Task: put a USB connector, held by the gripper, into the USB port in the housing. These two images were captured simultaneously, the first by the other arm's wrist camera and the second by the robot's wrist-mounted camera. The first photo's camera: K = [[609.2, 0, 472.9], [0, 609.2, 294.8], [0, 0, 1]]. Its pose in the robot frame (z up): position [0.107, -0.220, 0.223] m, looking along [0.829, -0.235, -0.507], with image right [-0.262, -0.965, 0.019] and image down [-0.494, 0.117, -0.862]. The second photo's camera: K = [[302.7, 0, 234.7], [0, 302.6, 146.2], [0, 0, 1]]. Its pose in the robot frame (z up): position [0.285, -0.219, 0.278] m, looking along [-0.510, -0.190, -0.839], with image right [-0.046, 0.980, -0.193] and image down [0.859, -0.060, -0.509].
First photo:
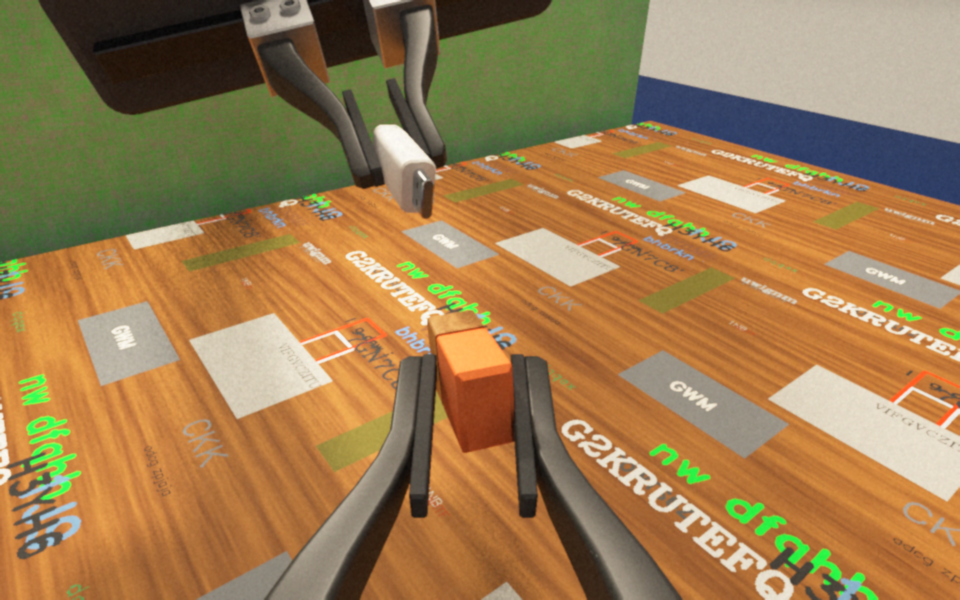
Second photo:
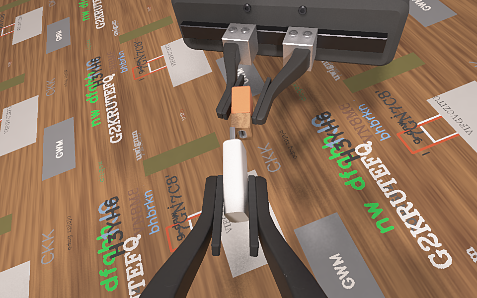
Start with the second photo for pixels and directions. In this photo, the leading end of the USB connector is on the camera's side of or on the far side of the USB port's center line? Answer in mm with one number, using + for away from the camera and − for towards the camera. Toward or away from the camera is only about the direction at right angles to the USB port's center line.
-27.2
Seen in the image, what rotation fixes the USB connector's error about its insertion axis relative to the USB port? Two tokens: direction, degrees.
clockwise 7
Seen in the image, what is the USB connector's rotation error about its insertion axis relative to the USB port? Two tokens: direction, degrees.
anticlockwise 7
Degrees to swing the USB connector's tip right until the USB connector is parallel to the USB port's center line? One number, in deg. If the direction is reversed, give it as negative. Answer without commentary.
+2
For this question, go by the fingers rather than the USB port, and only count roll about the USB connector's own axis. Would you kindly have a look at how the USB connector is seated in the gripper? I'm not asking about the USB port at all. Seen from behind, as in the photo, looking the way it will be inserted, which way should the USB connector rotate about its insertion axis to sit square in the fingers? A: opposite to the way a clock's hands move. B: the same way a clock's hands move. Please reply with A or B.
B
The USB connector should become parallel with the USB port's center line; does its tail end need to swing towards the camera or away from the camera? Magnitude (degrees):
away, 10°
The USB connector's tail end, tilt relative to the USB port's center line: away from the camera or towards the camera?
towards
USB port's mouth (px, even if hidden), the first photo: [453, 348]
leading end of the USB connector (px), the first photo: [427, 199]
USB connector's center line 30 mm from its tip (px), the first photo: [392, 154]
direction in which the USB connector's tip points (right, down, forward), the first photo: [0.33, 0.48, -0.81]
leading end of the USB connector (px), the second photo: [234, 131]
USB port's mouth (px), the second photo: [242, 134]
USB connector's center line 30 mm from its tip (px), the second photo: [236, 201]
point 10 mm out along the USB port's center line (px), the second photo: [242, 153]
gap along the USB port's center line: 11.1 mm
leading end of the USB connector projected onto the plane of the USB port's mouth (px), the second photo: [234, 107]
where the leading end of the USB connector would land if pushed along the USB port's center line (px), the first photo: [439, 212]
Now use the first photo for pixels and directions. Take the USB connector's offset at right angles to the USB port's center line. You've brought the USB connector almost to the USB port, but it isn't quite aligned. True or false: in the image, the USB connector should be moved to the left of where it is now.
False
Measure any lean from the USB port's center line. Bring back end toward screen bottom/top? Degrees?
Toward screen bottom, 9°
